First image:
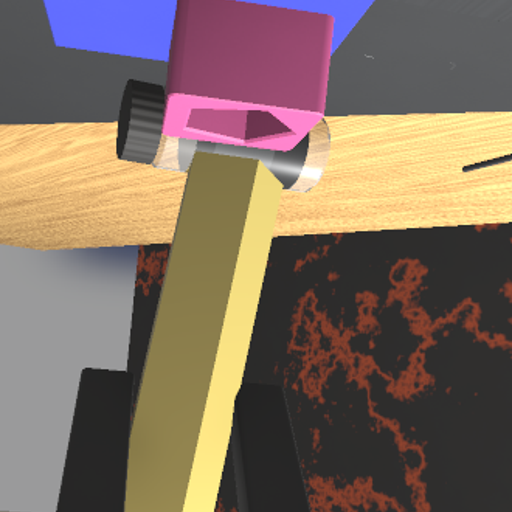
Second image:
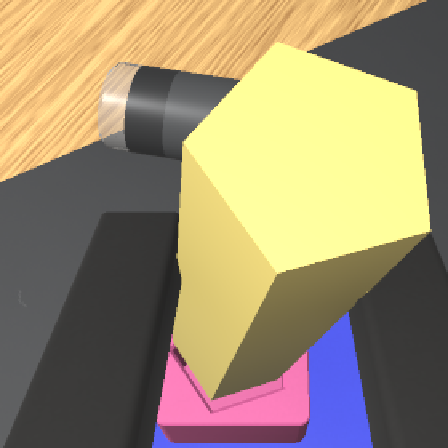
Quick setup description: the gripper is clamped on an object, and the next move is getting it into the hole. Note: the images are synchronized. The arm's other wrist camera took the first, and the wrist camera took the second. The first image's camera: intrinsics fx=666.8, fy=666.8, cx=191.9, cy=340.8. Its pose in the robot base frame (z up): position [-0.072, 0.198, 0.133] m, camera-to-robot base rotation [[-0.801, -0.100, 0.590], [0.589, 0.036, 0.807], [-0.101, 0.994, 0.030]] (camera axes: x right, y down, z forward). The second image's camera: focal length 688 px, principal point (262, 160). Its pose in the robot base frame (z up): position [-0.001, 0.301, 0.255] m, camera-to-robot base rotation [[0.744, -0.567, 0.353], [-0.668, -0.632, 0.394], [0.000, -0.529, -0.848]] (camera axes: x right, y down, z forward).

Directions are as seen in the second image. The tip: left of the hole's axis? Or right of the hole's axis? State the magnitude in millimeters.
Left, 0.4 mm
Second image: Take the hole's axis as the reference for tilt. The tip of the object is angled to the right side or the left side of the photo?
It is angled to the left side.
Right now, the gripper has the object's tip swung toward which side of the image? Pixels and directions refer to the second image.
Left
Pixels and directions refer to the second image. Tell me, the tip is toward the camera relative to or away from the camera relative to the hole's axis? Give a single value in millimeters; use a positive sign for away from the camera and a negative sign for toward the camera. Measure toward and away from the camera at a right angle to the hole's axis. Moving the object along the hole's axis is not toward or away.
-2.1
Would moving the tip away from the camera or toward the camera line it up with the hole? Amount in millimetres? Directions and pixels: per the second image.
Away, 2.1 mm
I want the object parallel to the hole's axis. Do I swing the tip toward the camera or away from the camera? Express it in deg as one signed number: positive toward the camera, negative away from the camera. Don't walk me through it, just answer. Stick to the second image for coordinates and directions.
7.4
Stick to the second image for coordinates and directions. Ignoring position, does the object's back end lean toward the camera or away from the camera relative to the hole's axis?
Toward
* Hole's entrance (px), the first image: (236, 126)
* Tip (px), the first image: (232, 172)
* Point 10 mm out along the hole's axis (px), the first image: (232, 164)
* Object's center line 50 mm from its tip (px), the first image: (191, 359)
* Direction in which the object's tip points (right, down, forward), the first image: [0.21, -0.97, 0.09]
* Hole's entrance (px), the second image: (233, 349)
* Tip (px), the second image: (231, 343)
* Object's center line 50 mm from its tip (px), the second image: (256, 287)
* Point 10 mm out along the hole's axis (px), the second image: (232, 337)
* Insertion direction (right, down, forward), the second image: [0.00, 0.53, 0.85]
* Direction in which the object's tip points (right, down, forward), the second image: [-0.13, 0.43, 0.89]
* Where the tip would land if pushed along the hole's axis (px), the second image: (232, 358)
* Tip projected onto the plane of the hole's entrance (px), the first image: (237, 124)
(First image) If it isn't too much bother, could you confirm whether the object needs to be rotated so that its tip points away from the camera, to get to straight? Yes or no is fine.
No
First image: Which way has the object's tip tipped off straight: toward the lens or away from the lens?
Away from the lens, by 7.3°.
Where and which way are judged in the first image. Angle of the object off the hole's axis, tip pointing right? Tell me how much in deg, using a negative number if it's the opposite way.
6.4
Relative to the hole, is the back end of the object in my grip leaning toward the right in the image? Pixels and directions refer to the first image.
No
